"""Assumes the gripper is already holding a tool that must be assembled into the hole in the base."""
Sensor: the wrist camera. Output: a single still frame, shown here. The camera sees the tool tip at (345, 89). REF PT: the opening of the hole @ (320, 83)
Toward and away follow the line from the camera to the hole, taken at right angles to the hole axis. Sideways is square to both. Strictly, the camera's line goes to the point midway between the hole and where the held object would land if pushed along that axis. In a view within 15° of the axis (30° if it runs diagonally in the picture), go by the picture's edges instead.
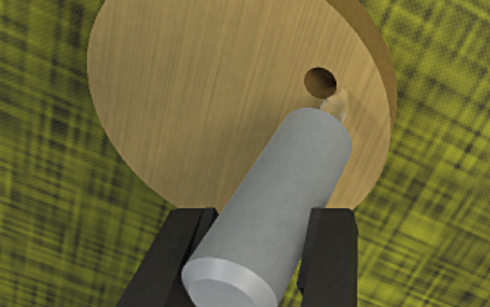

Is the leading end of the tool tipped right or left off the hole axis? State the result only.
right

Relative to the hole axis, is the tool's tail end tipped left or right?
left

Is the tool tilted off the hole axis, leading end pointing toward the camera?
yes

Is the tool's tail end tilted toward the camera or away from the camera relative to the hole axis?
away
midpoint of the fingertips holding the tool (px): (267, 215)
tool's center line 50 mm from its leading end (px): (249, 256)
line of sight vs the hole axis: 25 degrees
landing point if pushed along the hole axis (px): (345, 89)
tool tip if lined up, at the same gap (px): (320, 83)
